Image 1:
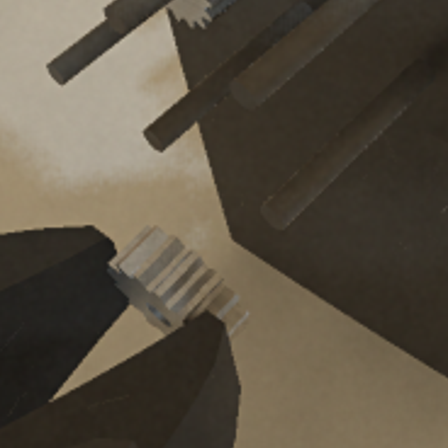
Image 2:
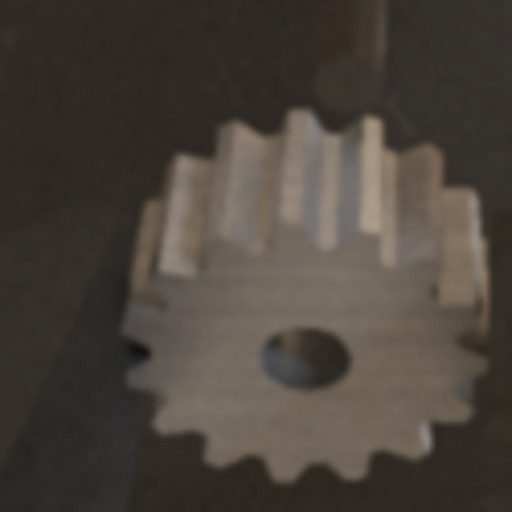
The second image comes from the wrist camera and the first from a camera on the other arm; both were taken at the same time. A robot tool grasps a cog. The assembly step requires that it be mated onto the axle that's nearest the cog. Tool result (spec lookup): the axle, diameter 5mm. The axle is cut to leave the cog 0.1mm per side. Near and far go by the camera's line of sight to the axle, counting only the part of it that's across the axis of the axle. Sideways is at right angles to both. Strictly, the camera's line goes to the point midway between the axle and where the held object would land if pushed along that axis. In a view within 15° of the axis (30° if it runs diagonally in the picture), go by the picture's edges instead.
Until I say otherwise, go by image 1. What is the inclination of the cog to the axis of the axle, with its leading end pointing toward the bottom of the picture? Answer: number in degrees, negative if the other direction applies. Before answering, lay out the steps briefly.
Leading end at (196,275)
10 mm back along its center line: (152,321)
If it were straight, that would be at (150,319)
The difference has a component of 2.8 px toward the bottom of the picture
At about 6.76 px/mm, that's 2.8 / 6.76 = 0.4 mm
Its rear end leans asin(0.4 / 10) = 2° that way, so its leading end points toward the top of the picture
Answer: -2
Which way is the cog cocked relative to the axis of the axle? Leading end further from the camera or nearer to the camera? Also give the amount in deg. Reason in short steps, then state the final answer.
Leading end at (196,275)
10 mm back along its center line: (152,321)
If it were straight, that would be at (150,319)
The difference has a component of 0.9 px further from the camera
At about 1.55 px/mm, that's 0.9 / 1.55 = 0.6 mm
Its rear end leans asin(0.6 / 10) = 3° that way, so its leading end points nearer to the camera
Answer: 3° nearer
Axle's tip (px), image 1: (271,217)
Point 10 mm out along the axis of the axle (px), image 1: (228,259)
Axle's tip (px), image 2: (348,84)
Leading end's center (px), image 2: (313,240)
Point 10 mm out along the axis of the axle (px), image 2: (342,184)
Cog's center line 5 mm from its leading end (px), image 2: (308,307)
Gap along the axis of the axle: 15.4 mm
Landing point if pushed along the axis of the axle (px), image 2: (325,78)
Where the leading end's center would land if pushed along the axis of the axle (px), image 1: (263,211)
